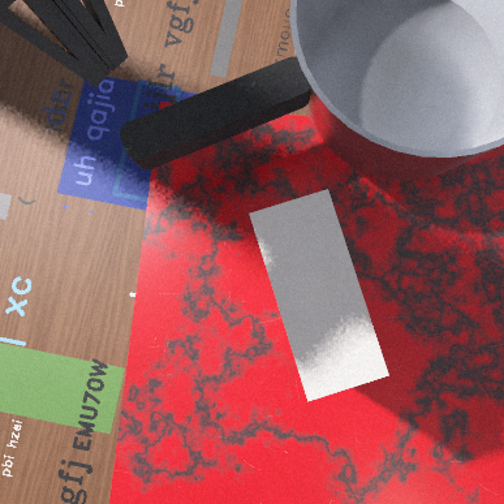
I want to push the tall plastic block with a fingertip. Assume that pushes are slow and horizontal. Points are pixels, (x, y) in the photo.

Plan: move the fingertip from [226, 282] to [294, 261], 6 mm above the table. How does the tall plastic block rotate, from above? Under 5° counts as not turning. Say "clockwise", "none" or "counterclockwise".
clockwise

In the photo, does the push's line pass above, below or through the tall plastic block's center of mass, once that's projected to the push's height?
Above it

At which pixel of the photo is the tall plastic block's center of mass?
[306, 299]

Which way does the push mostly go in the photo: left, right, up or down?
right
